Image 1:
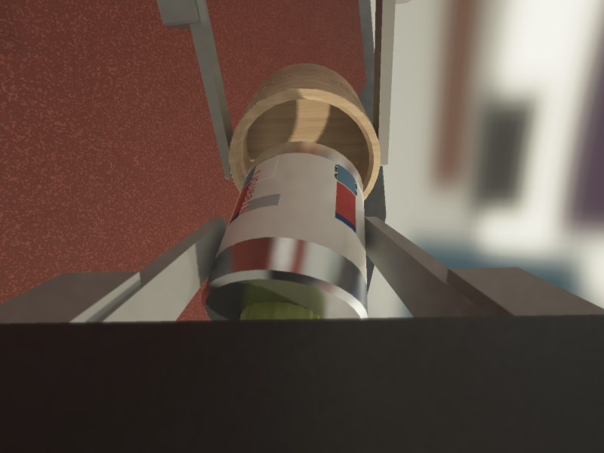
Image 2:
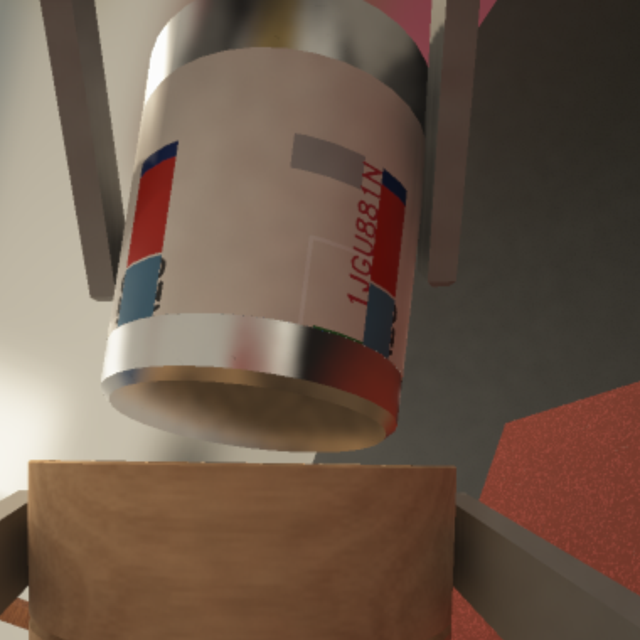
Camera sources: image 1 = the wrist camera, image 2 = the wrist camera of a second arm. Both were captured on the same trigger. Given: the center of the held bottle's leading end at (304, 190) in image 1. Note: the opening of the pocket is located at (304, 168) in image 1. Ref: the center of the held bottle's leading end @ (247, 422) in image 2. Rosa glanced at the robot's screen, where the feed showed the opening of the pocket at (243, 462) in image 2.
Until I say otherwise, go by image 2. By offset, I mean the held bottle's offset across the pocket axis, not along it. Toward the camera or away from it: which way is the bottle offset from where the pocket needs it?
Away
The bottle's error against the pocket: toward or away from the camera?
Away
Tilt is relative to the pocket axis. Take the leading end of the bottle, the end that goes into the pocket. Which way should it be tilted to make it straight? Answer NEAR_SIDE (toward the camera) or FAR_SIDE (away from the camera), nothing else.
FAR_SIDE
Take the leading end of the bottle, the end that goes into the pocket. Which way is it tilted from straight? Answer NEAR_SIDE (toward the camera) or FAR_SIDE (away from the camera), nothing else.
NEAR_SIDE
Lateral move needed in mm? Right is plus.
-0.7 mm
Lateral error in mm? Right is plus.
0.7 mm
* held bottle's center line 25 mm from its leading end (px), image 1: (298, 223)
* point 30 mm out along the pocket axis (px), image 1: (303, 197)
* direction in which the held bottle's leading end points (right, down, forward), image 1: [0.11, -0.74, 0.67]
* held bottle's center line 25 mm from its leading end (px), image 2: (262, 310)
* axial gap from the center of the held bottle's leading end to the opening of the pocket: 8.5 mm
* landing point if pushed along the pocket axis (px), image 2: (246, 462)
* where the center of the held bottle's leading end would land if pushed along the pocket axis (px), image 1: (304, 182)
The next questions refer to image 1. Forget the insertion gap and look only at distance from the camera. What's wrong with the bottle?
Too far from the camera.
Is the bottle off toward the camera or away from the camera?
away from the camera
